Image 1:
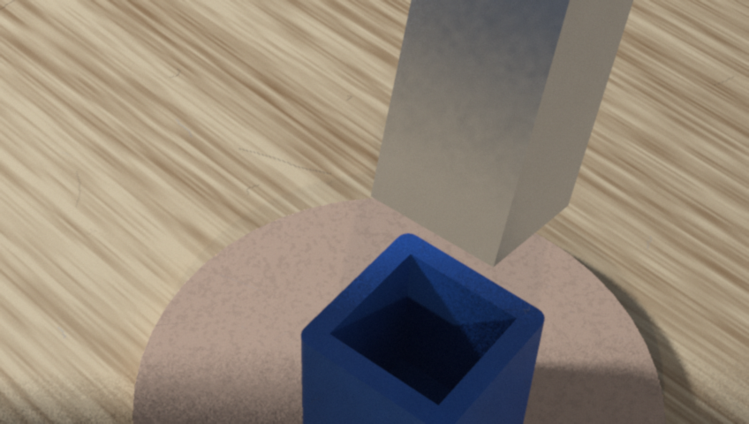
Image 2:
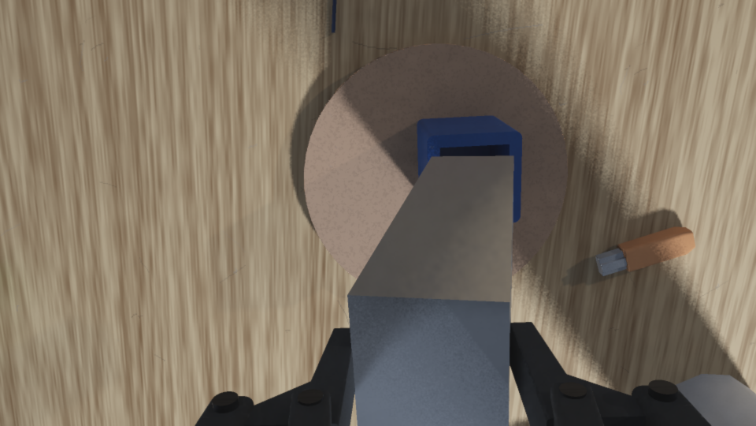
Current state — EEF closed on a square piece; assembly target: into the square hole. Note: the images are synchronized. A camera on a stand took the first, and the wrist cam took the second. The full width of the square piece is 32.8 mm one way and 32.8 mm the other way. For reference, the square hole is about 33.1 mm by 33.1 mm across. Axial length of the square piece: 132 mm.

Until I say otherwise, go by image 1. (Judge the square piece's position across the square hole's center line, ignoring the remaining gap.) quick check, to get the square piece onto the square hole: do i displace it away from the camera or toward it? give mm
toward the camera, 5 mm
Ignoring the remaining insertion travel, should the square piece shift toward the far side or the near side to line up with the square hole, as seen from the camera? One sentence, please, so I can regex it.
It should shift toward the near side.
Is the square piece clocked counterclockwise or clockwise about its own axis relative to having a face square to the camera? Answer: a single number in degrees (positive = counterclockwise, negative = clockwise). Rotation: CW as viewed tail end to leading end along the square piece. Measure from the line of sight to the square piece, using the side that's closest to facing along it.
-24.5
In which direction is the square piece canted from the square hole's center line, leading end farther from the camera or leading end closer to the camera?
Closer
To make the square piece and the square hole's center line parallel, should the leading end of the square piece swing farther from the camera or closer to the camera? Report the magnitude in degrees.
12.2 degrees farther
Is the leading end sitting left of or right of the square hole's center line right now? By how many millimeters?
8 mm right
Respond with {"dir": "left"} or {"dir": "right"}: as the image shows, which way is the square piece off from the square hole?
{"dir": "right"}
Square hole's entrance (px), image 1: (423, 326)
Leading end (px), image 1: (471, 201)
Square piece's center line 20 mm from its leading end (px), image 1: (490, 127)
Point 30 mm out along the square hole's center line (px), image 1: (431, 247)
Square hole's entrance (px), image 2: (474, 180)
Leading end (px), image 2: (472, 195)
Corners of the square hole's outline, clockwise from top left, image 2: (439, 147), (509, 144), (508, 211), (440, 214)
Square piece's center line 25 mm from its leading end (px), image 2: (467, 213)
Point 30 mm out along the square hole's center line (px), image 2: (487, 196)
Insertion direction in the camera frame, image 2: [-0.03, -0.29, 0.96]
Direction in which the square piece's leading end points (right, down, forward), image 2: [0.21, -0.31, 0.93]
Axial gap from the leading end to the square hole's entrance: 42 mm
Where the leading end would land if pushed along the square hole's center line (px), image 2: (457, 172)
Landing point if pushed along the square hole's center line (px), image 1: (457, 313)
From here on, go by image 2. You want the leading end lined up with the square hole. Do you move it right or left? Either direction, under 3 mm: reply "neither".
Right
